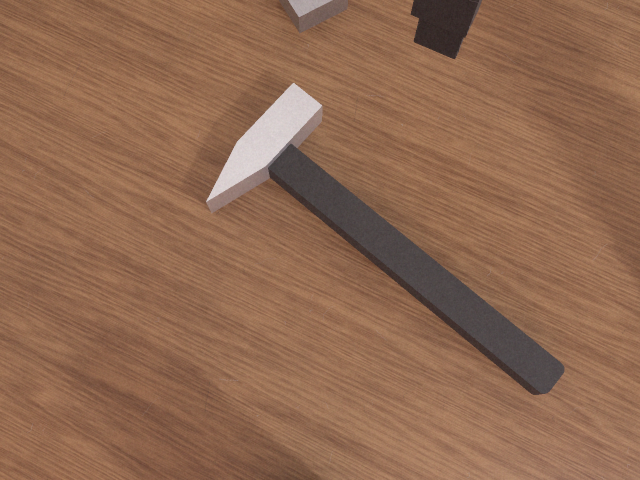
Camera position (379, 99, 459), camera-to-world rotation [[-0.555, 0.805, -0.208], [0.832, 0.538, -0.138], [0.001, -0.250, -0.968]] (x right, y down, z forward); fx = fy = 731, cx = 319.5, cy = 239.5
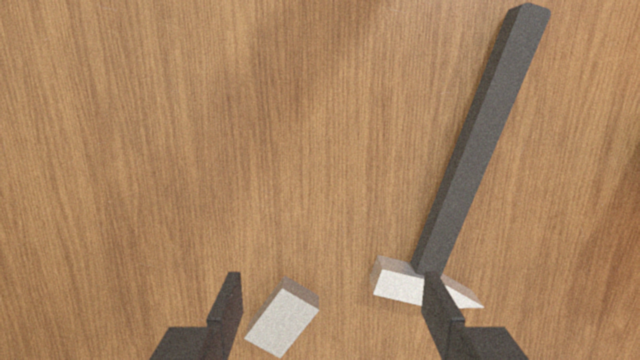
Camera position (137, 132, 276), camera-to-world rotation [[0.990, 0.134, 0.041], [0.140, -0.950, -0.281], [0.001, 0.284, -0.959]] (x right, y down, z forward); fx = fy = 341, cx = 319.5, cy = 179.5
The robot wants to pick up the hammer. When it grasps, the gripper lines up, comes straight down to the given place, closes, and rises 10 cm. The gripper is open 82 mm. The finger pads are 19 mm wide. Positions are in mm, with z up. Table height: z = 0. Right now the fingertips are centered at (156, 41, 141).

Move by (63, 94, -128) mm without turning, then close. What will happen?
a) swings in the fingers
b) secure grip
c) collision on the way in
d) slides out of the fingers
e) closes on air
c

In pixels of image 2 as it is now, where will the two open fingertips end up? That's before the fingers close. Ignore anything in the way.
(373, 91) and (483, 91)

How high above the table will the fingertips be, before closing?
14 mm
